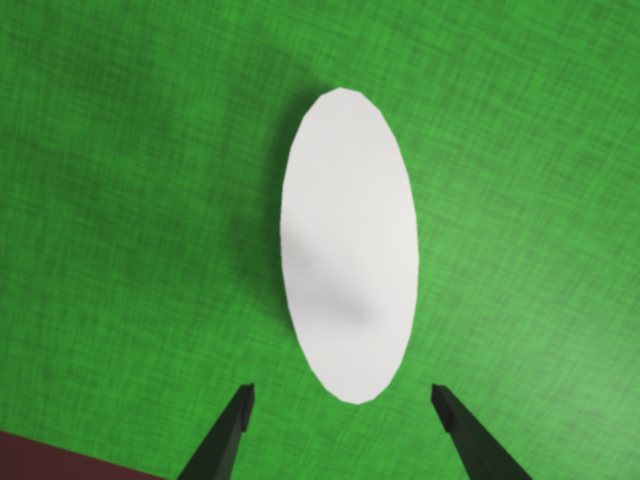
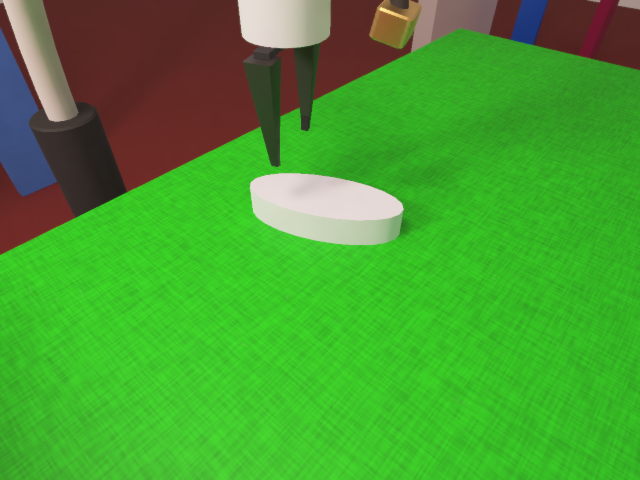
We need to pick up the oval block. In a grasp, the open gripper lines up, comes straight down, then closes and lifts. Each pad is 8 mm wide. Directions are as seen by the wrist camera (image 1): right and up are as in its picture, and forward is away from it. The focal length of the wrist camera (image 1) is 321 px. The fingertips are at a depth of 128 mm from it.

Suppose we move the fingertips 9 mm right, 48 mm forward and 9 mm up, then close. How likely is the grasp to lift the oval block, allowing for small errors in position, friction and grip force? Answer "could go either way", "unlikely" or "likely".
could go either way

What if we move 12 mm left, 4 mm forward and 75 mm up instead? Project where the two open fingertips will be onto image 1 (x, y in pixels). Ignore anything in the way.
[228, 202] and [399, 203]

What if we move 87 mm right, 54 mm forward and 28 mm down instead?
[428, 395] and [551, 395]

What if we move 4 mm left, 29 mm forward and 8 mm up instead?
[258, 347] and [402, 347]

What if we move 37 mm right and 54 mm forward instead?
[340, 346] and [464, 346]

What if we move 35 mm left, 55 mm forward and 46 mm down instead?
[212, 426] and [335, 427]

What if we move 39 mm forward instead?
[270, 355] and [404, 355]

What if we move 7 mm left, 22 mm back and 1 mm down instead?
[220, 425] and [432, 425]
